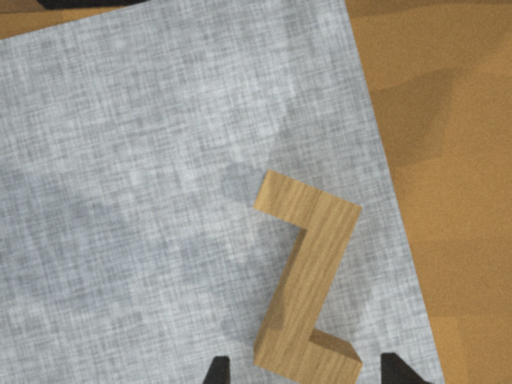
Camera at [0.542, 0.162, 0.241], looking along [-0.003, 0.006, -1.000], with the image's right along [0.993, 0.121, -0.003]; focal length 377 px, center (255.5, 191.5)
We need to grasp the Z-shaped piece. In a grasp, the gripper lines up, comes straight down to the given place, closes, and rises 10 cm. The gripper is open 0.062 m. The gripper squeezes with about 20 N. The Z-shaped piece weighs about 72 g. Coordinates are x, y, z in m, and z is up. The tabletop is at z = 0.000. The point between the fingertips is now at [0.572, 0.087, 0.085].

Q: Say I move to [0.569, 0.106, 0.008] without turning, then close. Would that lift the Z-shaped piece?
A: Yes.

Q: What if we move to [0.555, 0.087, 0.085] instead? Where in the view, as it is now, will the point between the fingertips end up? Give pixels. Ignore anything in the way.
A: [266, 378]
